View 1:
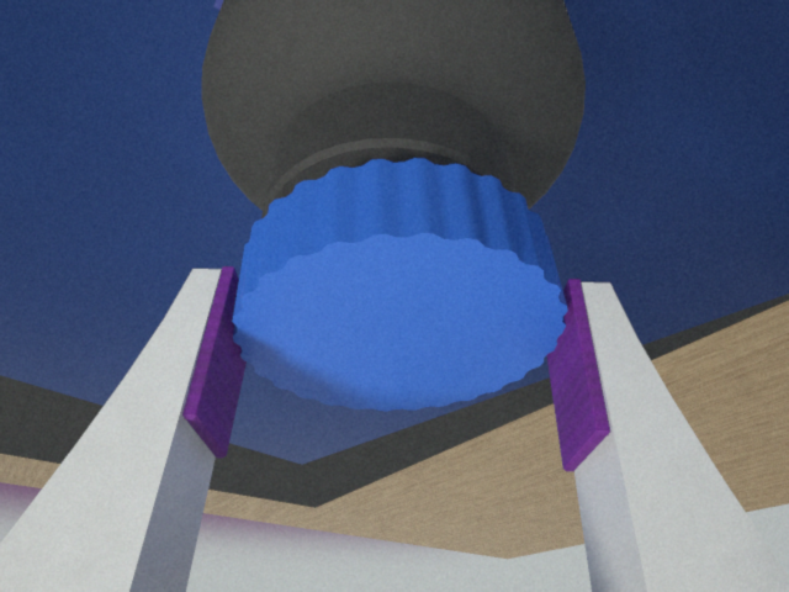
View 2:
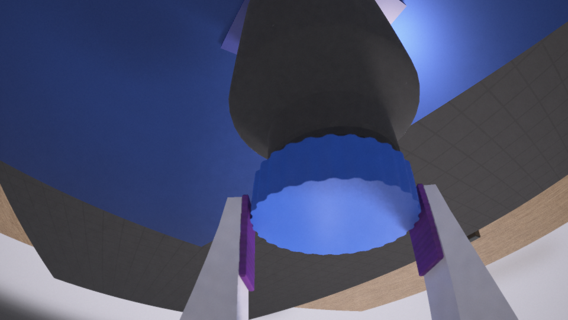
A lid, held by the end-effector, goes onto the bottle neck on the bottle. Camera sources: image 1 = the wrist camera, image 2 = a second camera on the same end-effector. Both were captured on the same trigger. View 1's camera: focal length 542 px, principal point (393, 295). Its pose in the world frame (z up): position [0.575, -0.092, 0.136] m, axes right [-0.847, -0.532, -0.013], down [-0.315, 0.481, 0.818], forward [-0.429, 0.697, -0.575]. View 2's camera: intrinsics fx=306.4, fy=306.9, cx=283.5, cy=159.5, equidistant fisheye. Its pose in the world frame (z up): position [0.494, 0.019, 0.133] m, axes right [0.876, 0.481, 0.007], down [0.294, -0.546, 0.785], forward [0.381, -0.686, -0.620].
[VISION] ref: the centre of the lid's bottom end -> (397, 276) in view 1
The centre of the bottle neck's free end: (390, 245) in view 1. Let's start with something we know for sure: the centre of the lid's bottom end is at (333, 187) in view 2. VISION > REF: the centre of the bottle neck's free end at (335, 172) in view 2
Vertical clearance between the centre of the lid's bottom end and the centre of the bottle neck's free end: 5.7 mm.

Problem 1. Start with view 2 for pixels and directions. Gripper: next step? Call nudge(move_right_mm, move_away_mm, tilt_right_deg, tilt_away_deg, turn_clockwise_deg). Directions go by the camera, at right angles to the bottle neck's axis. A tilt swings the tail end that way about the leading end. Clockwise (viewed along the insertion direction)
nudge(1.0, 0.5, 3, 0, 0)
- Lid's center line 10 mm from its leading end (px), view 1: (400, 332)
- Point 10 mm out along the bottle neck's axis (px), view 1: (389, 298)
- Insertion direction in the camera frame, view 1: [0.01, -0.82, 0.57]
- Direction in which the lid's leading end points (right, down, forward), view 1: [-0.04, -0.81, 0.58]
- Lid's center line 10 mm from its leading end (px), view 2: (335, 220)
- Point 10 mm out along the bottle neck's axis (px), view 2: (339, 201)
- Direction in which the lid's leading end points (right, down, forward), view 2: [0.04, -0.79, 0.61]
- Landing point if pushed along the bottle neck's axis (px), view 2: (331, 171)
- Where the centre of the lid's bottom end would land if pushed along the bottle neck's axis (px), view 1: (397, 246)
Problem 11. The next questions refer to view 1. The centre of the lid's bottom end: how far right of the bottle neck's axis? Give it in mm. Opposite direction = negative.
1.1
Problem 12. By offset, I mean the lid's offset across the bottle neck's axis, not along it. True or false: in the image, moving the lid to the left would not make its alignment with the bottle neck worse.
True
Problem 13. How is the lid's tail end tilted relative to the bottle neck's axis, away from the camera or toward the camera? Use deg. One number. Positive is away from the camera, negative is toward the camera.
-1
